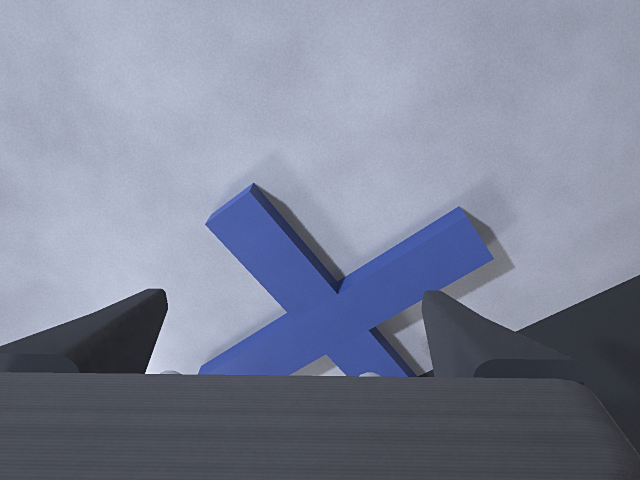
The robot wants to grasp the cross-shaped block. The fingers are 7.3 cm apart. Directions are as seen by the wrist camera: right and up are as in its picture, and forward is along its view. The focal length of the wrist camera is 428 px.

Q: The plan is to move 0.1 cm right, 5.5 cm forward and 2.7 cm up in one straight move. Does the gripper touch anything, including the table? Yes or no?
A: No

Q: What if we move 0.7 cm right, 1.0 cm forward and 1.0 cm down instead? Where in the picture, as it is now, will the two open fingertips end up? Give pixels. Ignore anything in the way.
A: [199, 328] and [435, 330]

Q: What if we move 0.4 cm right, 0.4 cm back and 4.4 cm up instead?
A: [176, 142] and [441, 142]

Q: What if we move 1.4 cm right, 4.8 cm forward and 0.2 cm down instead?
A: [244, 288] and [428, 289]

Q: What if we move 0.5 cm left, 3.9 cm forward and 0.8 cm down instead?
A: [191, 306] and [384, 308]
